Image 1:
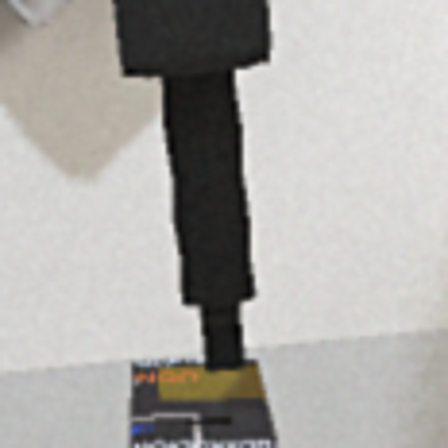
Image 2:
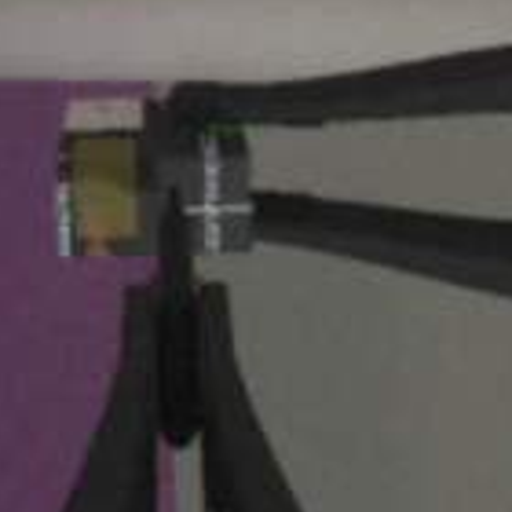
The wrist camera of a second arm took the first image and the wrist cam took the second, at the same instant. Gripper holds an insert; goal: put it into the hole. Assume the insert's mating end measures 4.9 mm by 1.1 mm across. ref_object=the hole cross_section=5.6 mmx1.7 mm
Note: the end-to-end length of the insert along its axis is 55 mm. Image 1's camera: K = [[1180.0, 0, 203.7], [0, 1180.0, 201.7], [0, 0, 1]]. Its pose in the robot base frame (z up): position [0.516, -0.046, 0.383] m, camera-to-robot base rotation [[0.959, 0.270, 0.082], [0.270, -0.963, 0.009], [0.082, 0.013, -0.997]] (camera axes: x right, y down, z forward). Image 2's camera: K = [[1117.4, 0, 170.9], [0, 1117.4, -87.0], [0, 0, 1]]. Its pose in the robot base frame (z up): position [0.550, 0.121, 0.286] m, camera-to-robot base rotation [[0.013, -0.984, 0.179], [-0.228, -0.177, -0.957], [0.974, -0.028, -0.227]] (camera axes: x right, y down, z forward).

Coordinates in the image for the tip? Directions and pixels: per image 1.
[225, 369]

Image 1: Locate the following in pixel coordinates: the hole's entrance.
[209, 421]

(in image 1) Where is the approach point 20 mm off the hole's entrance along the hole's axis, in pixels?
[209, 263]

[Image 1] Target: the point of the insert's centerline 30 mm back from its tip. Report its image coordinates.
[202, 122]

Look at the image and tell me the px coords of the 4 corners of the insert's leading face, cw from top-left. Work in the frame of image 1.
[205, 369], [245, 365], [246, 368], [205, 373]

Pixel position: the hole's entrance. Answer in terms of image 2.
[173, 201]

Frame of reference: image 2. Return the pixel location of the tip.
[174, 204]

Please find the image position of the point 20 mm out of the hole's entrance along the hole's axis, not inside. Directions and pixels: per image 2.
[176, 248]

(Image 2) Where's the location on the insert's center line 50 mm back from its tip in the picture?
[177, 392]

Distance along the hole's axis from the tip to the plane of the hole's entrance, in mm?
6.7 mm

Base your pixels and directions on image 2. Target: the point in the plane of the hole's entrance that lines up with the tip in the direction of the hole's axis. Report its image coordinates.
[173, 190]

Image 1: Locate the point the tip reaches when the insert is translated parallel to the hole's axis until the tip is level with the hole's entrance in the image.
[225, 420]

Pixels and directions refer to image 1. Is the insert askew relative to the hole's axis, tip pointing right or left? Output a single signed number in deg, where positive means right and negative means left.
+5

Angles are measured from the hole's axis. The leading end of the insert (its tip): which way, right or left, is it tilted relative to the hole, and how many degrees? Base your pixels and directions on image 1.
Right, 5°

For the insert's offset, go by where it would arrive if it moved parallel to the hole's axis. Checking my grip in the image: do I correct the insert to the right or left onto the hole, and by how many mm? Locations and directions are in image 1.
Left, 1.9 mm

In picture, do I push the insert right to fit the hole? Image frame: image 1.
No

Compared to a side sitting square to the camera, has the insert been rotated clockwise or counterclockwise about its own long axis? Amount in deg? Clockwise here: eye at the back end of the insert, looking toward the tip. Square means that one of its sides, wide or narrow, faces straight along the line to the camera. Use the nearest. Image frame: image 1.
Can't tell exactly from this view: probably between 6 deg clockwise and 38 deg counterclockwise. I'd look again from closer, or from another side.

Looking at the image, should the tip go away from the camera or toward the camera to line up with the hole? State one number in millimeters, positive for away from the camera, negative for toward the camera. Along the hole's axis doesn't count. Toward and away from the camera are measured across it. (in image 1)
-0.2

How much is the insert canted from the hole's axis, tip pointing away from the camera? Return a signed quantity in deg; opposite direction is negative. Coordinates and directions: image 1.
-1

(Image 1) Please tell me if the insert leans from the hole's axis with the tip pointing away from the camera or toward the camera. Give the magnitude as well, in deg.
Toward, 1 deg

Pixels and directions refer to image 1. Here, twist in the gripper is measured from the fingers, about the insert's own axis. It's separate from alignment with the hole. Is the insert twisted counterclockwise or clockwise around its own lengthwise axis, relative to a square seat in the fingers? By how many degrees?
Hard to tell from this view: probably between 24 deg clockwise and 7 deg counterclockwise. A closer look or another angle would help.

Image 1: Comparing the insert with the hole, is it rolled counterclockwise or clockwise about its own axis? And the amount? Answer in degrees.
Hard to tell from this view: somewhere between 25 deg clockwise and 6 deg counterclockwise. A closer look or another angle would help.

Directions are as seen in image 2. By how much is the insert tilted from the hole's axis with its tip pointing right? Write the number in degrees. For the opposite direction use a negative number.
+1
